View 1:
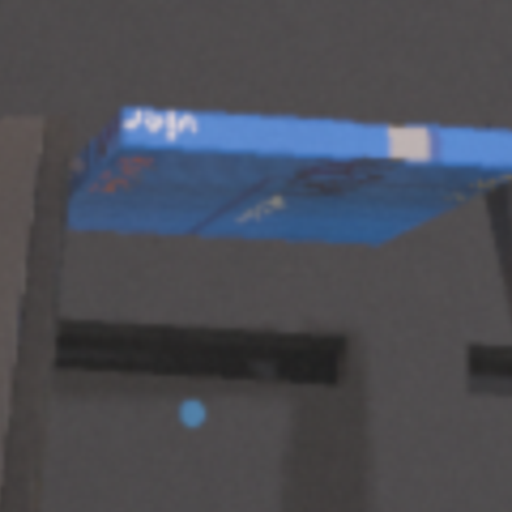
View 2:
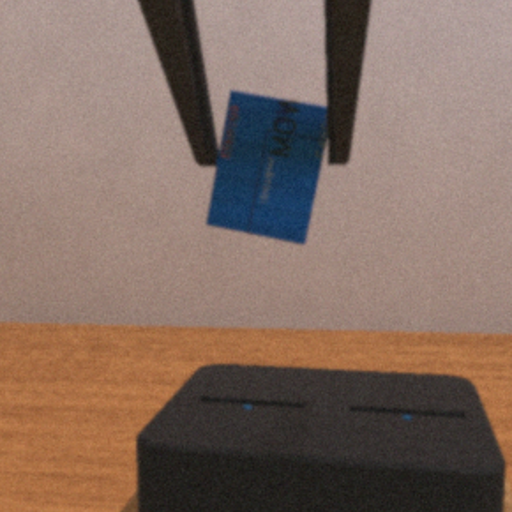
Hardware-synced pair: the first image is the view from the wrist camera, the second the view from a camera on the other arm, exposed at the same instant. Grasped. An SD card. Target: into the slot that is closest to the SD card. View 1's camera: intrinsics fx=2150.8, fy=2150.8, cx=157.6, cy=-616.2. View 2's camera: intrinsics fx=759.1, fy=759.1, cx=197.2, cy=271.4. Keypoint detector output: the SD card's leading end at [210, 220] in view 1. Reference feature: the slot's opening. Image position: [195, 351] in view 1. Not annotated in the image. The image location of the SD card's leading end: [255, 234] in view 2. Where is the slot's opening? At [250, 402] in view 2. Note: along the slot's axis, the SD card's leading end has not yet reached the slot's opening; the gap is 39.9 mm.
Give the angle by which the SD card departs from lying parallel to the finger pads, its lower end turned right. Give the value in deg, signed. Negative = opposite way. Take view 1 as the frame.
-11
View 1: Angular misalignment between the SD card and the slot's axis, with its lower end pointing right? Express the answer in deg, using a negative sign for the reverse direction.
-11
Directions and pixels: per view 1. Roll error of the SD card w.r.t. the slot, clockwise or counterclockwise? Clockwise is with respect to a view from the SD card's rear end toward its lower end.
Counterclockwise
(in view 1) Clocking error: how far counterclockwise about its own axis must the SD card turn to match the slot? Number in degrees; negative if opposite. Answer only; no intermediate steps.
-2
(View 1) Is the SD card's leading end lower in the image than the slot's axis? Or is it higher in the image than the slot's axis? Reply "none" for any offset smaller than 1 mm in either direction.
Higher
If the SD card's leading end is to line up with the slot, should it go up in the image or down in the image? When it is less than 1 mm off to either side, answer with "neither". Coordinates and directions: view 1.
Down
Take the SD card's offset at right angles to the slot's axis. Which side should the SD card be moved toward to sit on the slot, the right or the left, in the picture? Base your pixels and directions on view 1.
left
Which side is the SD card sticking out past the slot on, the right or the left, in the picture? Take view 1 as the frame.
right
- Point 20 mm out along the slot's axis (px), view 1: [197, 323]
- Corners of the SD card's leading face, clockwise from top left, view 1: [40, 195], [376, 213], [377, 245], [38, 227]
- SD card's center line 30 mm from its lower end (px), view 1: [320, 145]
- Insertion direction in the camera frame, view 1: [0.00, 0.50, 0.87]
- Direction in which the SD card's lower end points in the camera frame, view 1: [-0.19, 0.48, 0.86]
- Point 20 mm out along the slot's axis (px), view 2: [250, 320]
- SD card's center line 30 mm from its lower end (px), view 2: [280, 107]
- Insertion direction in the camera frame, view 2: [0.01, 0.99, 0.14]
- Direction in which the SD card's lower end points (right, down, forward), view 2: [-0.18, 0.97, 0.19]
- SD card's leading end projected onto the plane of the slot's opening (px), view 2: [255, 396]
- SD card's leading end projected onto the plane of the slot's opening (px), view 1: [202, 295]
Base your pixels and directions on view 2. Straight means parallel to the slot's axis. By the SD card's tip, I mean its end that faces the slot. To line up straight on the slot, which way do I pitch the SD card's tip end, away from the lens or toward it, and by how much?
Toward the lens, 2°
